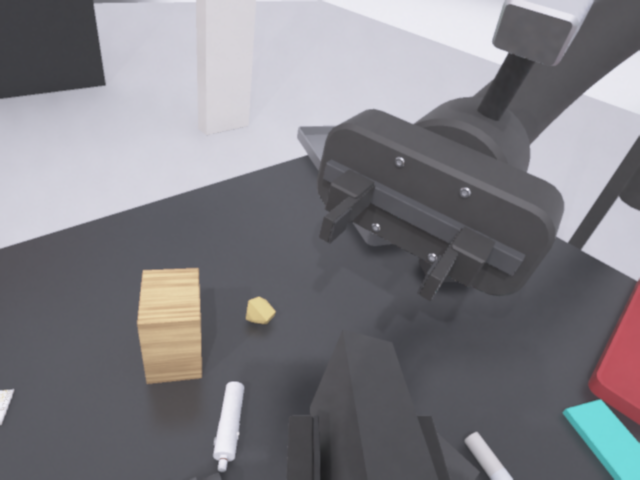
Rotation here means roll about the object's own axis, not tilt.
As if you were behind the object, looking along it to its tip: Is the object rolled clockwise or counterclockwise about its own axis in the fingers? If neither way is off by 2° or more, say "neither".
clockwise
